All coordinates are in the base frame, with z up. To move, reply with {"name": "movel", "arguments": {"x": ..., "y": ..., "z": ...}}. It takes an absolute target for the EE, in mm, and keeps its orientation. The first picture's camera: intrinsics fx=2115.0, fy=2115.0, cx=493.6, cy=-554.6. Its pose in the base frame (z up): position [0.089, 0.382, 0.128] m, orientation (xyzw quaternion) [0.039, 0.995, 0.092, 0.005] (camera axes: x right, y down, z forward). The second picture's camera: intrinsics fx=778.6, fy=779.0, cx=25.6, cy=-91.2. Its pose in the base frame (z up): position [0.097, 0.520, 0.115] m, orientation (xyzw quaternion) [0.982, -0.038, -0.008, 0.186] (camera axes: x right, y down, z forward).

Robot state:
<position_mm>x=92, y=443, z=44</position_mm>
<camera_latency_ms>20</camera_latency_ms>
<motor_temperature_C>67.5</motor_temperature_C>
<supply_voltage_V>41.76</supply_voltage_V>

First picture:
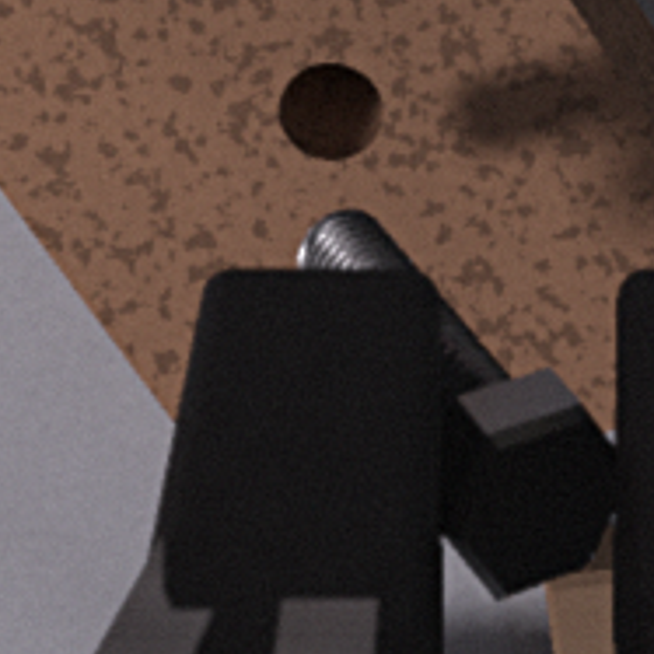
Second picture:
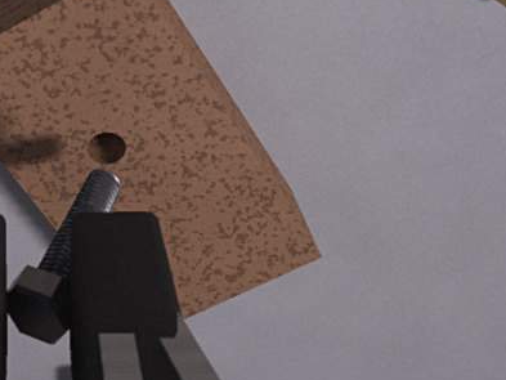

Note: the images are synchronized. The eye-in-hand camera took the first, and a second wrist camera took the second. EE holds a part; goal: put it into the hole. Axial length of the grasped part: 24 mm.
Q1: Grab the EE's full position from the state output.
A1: x=92, y=443, z=44
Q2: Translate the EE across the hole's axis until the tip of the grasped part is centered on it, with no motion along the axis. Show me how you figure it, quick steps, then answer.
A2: Now at x=92, y=443, z=44
Move by x=1, y=-3, z=0
x: 92 + 1 = 93
y: 443 - 3 = 440
z: 44 + 0 = 44
Answer: {"name": "movel", "arguments": {"x": 93, "y": 440, "z": 44}}
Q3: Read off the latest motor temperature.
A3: 67.5 C
